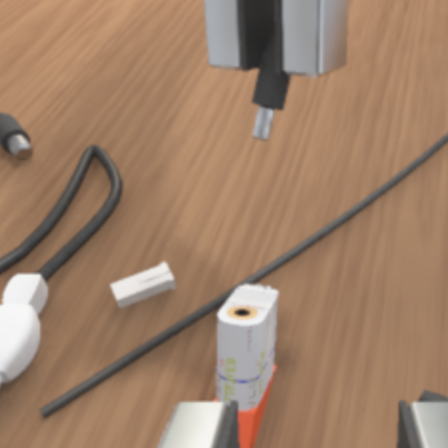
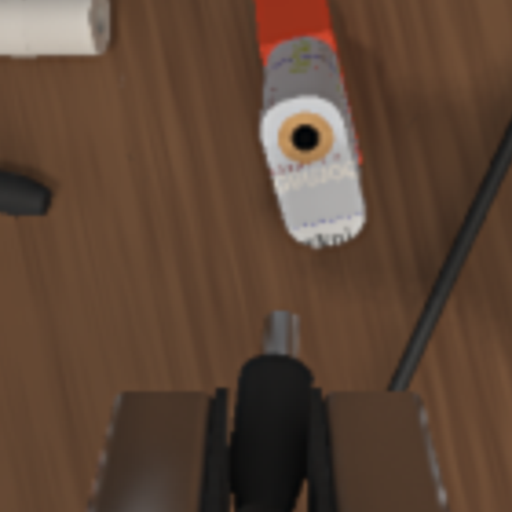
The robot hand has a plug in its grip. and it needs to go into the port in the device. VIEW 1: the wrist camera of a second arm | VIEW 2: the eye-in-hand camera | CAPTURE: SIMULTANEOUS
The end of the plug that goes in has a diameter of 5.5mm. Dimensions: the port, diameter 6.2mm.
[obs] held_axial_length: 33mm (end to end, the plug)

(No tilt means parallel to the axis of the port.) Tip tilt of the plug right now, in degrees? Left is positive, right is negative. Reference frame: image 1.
+10°
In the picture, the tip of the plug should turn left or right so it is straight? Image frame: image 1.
right
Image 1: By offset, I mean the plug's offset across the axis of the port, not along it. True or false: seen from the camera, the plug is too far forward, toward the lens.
True
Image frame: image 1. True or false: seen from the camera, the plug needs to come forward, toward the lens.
False
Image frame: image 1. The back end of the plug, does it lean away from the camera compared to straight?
Yes
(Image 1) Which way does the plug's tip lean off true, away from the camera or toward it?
Toward
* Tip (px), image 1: (259, 140)
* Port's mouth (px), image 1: (242, 312)
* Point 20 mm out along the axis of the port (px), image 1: (244, 262)
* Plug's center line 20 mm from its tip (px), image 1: (273, 78)
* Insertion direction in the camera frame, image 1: [-0.08, 0.93, 0.36]
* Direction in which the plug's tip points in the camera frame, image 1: [-0.24, 0.96, 0.16]
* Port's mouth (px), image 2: (305, 138)
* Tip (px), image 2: (282, 318)
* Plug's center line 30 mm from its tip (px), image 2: (264, 497)
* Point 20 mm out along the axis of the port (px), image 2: (306, 182)
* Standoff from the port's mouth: 64.3 mm
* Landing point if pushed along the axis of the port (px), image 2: (286, 139)
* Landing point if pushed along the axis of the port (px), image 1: (251, 315)
